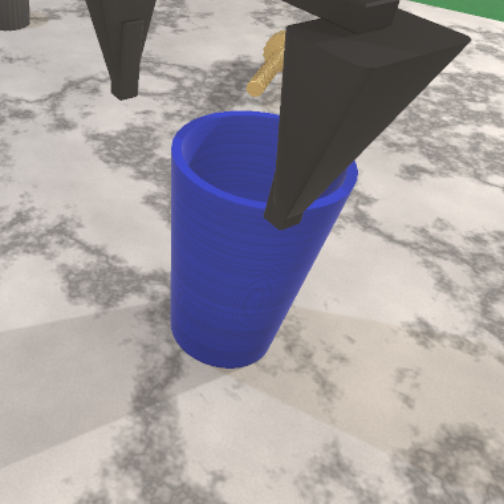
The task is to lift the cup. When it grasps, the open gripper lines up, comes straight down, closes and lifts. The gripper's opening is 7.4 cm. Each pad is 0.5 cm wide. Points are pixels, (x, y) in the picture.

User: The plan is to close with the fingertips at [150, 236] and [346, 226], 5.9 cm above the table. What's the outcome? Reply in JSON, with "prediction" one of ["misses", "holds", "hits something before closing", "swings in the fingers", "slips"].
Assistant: {"prediction": "holds"}
